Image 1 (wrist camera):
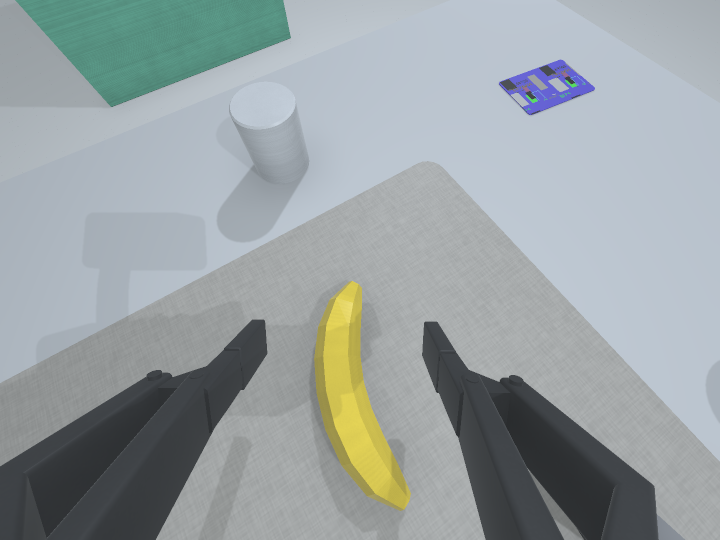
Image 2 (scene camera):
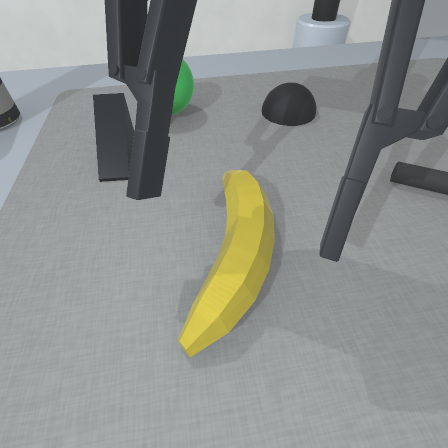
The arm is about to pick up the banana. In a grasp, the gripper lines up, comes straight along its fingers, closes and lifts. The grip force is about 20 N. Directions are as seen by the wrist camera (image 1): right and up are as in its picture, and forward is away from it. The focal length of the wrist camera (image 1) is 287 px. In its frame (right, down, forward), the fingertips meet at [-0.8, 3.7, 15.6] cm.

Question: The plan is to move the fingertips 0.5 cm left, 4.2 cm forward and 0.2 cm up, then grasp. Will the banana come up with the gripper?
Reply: Yes.

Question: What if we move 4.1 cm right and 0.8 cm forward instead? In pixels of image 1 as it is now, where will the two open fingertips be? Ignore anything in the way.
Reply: [342, 334] and [492, 336]

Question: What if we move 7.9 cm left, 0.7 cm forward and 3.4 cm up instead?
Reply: [130, 273] and [279, 275]
